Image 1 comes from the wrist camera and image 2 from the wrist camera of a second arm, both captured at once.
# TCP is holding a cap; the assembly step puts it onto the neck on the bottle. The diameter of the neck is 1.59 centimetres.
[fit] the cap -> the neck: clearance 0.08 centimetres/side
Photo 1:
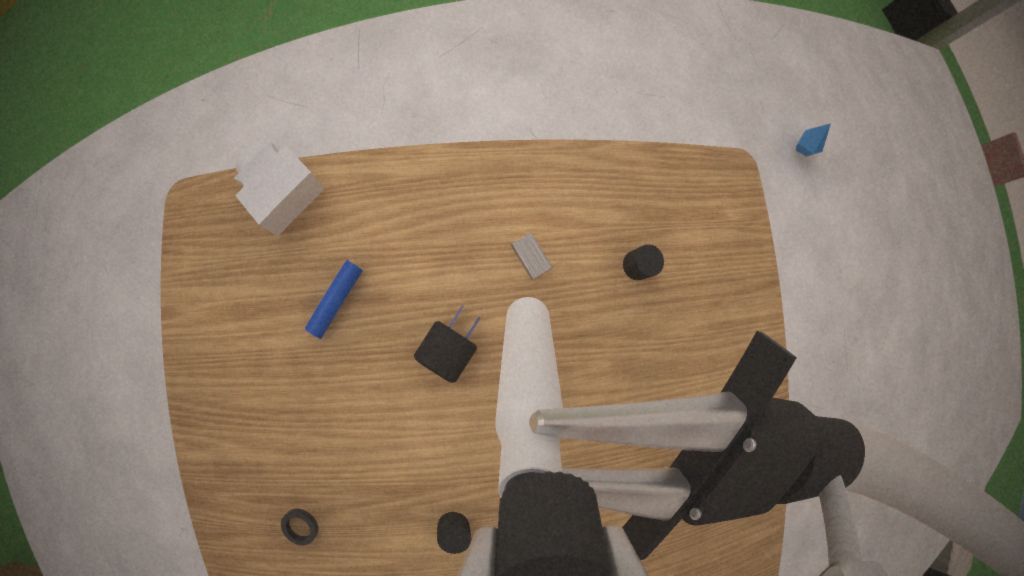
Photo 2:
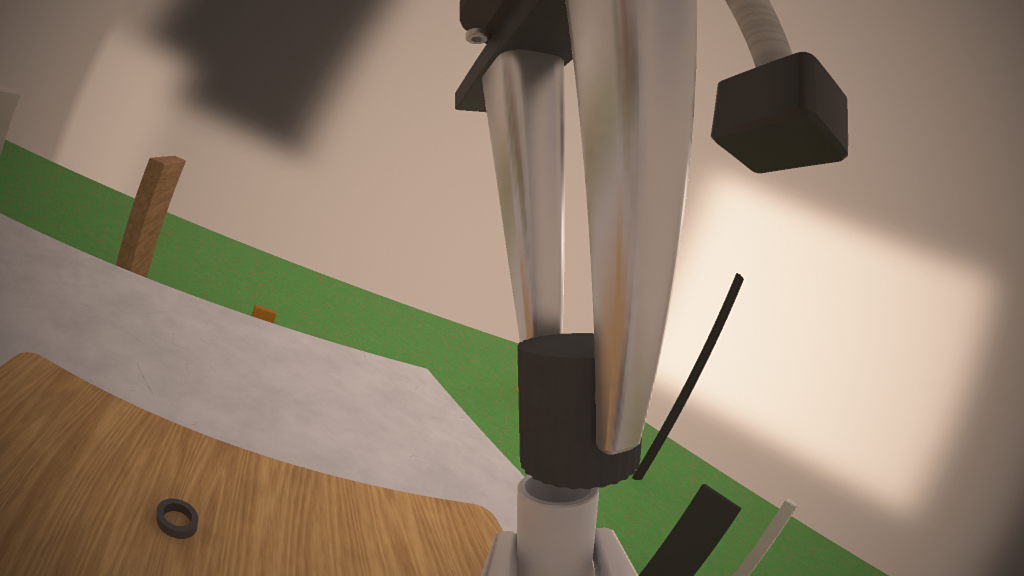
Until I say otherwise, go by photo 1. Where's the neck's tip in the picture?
(531, 491)

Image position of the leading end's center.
(548, 504)

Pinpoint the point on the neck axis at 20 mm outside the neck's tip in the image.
(531, 555)

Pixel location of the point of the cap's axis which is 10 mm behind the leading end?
(550, 538)

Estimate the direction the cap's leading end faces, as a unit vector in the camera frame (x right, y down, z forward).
[0.01, -0.33, 0.94]

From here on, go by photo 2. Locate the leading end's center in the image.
(580, 459)

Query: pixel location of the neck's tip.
(558, 485)

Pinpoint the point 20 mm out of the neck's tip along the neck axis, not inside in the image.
(561, 388)

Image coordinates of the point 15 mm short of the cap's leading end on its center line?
(581, 382)

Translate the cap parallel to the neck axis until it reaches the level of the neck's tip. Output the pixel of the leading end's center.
(578, 491)

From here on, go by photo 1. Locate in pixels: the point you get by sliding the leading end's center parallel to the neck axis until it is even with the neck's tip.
(546, 484)

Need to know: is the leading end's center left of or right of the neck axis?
right

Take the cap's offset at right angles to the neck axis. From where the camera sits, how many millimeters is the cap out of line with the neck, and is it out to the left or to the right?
3.8 mm, to the right

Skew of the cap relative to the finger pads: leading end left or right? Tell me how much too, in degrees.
0°

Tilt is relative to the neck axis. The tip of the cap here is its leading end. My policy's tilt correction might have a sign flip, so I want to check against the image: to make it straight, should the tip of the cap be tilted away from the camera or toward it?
The tip should be tilted away from the camera.

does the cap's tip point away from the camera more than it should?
no

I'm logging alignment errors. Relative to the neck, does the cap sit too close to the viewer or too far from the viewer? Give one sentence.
It sits too close to the viewer.

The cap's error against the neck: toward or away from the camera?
Toward

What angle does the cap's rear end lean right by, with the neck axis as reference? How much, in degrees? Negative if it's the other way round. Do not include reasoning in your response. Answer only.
1

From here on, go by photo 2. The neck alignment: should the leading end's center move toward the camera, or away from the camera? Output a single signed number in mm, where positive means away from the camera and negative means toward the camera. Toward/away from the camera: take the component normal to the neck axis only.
2.0

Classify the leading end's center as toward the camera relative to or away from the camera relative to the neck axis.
toward
